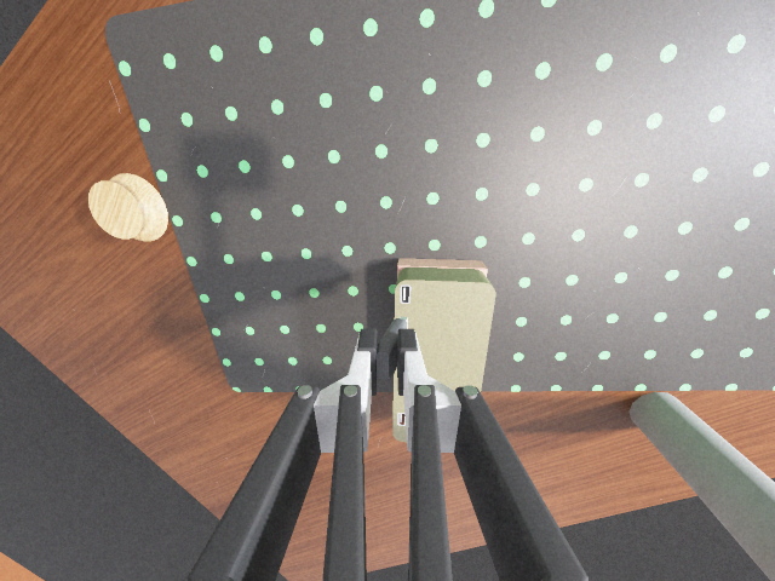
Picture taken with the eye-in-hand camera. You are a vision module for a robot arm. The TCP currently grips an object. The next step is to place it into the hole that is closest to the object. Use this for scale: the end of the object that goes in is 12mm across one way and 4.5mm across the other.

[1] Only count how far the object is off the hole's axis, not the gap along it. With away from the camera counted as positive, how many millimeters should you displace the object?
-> -3.0 mm
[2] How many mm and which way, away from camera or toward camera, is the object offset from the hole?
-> 3.0 mm away from the camera.
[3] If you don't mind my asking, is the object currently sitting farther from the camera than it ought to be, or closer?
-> farther
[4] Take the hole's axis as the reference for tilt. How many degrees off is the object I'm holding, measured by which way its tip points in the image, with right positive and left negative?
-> 9°
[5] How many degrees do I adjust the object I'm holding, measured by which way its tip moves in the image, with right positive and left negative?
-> -9°
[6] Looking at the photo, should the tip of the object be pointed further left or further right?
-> It should be pointed further left.
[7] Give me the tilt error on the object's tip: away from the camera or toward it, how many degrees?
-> Away from the camera, 7°
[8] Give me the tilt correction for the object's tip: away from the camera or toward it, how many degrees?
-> Toward the camera, 7°
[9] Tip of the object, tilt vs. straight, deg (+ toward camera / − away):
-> -7°
